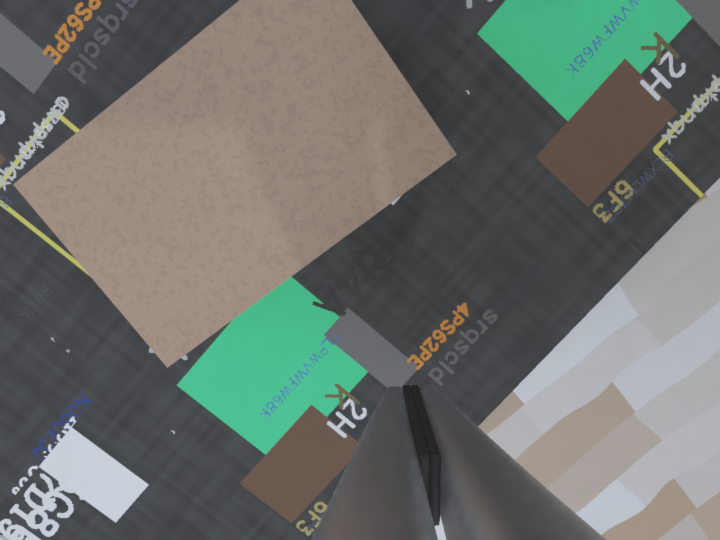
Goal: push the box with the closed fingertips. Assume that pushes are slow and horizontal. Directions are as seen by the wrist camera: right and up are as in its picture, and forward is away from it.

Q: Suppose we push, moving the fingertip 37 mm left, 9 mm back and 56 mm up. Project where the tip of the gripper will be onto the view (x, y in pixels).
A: [278, 218]

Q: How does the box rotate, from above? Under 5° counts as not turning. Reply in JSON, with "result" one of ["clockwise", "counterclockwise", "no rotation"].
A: {"result": "no rotation"}

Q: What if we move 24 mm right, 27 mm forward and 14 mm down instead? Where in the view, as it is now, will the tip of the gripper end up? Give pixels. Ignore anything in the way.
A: [469, 427]

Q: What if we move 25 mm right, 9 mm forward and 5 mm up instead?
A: [486, 387]

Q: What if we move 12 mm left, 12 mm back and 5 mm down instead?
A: [371, 442]
